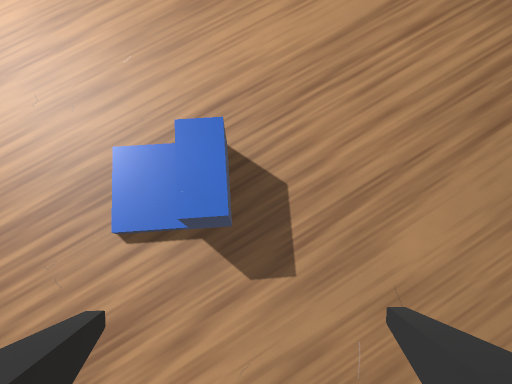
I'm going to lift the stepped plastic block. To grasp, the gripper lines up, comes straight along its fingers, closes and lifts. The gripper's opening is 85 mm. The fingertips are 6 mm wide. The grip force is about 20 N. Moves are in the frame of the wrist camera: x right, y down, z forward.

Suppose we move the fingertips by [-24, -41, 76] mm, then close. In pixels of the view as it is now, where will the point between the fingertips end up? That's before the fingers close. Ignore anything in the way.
[204, 185]

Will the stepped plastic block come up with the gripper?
No.
